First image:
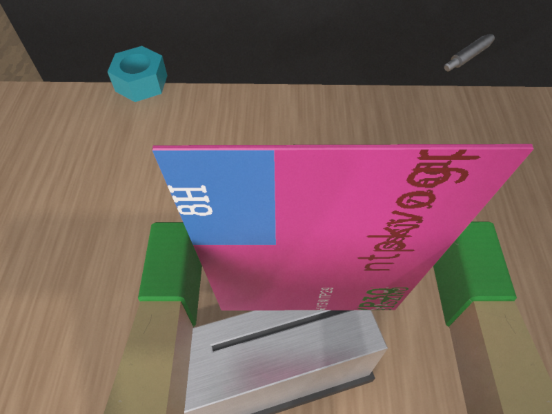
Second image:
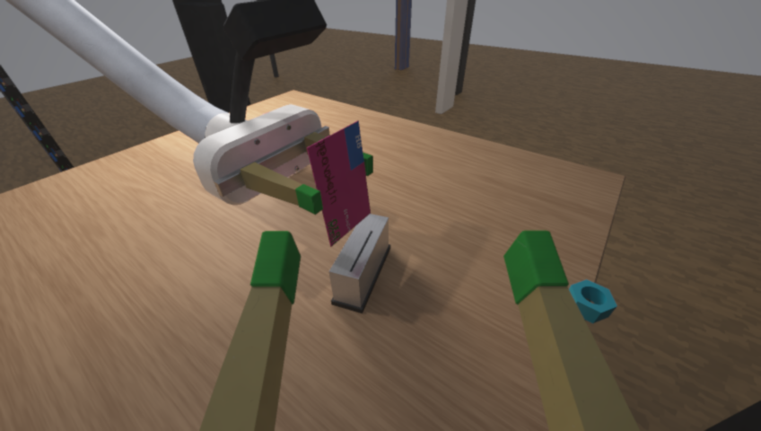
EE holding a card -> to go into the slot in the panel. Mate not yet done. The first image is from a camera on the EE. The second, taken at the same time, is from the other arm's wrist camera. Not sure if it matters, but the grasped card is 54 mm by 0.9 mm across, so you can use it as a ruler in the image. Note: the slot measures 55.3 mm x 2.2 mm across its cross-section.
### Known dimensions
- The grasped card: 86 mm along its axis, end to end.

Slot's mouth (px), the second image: (361, 249)
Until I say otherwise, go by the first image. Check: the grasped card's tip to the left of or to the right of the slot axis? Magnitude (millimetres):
7.1 mm right
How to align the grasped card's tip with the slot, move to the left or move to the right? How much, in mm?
7.1 mm left
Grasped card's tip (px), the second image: (351, 229)
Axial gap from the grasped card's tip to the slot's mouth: 28.3 mm
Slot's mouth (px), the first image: (285, 326)
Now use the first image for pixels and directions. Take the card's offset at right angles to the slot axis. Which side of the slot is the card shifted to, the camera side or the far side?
The camera side, 3.2 mm.
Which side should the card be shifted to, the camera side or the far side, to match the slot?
The far side, 3.2 mm.
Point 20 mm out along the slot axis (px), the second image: (360, 233)
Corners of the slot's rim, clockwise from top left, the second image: (370, 230), (372, 231), (351, 271), (349, 270)
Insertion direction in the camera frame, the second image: [0.02, 0.77, 0.64]
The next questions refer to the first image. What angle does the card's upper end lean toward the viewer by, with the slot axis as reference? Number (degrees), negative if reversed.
5.6
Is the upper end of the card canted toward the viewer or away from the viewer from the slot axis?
Toward
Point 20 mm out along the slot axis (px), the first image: (285, 306)
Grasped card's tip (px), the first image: (308, 309)
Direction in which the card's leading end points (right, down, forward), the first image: [0.01, 0.47, 0.88]
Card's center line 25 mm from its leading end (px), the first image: (313, 283)
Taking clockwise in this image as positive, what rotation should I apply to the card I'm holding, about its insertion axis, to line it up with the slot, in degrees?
-16.9°
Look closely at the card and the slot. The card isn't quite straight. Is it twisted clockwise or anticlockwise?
clockwise
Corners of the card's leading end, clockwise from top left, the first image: (226, 307), (390, 307), (390, 310), (225, 310)
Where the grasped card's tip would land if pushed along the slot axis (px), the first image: (303, 337)
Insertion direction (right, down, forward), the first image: [0.01, 0.55, 0.83]
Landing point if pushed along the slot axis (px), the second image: (353, 252)
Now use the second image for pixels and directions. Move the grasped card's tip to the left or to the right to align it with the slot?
Right
